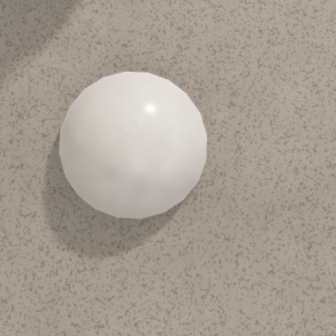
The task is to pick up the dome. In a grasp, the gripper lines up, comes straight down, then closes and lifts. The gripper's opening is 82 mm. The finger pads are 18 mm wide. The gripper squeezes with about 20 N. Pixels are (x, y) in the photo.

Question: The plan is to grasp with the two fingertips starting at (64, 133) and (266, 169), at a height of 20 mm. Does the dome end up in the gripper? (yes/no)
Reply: no
